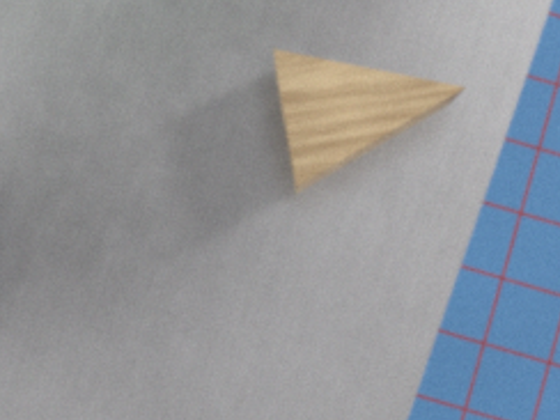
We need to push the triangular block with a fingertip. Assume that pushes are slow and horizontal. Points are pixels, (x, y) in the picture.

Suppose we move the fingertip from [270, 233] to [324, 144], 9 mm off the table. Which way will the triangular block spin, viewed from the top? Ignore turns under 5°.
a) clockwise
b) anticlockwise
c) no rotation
c
